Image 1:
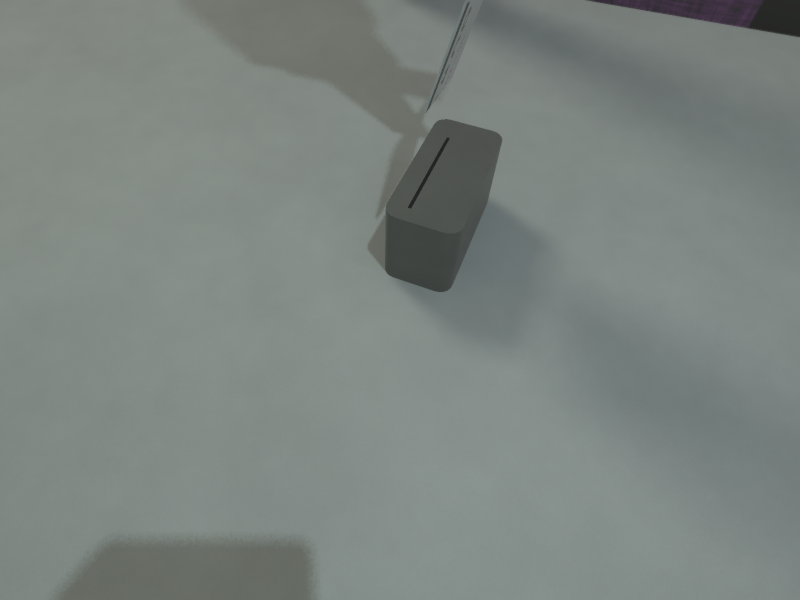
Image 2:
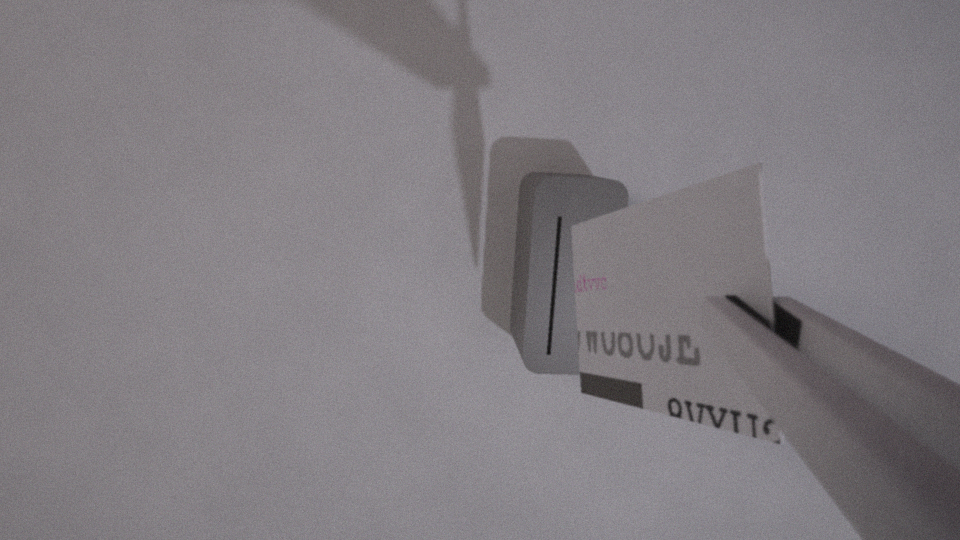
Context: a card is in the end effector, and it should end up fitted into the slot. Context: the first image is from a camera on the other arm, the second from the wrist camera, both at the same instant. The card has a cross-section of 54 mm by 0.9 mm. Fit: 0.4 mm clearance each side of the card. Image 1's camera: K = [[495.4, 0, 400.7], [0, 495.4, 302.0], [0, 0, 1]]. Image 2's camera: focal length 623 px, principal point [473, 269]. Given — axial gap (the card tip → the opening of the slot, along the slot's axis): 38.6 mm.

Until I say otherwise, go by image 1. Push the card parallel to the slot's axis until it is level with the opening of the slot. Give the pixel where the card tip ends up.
[431, 168]
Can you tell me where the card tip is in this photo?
[439, 93]
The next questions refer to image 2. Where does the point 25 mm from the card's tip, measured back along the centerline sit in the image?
[615, 307]
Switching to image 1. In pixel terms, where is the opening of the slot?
[430, 170]
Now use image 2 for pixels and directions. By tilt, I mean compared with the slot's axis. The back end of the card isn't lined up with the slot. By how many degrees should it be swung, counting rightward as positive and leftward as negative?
-12°
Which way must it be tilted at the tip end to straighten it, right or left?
right
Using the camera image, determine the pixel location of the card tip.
[577, 308]
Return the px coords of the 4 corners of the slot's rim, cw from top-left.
[557, 218], [561, 218], [550, 353], [546, 353]
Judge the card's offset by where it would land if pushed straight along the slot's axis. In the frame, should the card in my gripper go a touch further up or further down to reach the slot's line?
down
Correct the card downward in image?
Yes
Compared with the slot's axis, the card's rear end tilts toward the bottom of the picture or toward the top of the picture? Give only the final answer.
Up
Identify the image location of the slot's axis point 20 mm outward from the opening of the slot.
[564, 299]
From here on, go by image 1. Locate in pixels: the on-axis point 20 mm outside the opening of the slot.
[434, 134]
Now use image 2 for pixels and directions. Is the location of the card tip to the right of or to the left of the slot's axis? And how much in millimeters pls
0.0 mm
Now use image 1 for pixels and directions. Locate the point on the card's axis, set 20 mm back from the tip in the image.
[458, 42]
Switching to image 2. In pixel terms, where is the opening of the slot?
[554, 287]
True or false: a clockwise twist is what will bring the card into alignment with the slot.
True
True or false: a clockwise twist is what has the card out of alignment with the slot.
False
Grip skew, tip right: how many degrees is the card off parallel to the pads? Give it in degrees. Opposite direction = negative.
-16
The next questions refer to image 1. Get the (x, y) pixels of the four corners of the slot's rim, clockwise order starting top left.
[446, 138], [449, 138], [411, 207], [408, 206]
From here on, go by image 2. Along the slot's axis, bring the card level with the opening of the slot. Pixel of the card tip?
[554, 282]
